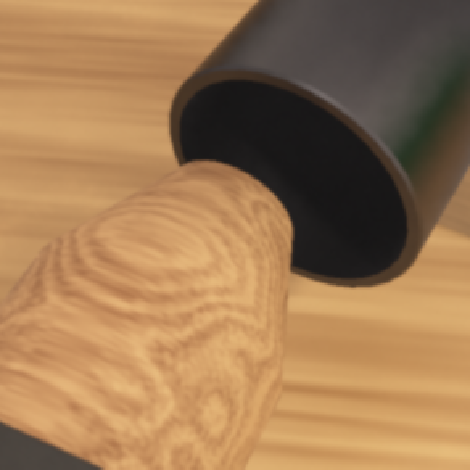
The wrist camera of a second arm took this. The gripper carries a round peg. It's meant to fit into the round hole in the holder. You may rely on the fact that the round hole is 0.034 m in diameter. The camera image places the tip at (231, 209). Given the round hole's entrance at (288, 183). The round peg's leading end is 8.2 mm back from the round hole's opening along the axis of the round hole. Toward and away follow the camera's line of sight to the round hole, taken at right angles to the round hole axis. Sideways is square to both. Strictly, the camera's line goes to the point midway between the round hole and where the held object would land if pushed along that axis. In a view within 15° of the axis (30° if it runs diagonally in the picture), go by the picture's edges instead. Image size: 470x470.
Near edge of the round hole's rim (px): (338, 118)

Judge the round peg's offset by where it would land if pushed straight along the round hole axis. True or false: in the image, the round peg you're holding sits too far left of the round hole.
True
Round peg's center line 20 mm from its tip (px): (151, 338)
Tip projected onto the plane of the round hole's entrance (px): (264, 166)
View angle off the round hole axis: 55 degrees
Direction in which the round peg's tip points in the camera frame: [0.42, -0.59, 0.69]

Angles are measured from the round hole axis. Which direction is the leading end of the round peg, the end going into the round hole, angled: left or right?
left
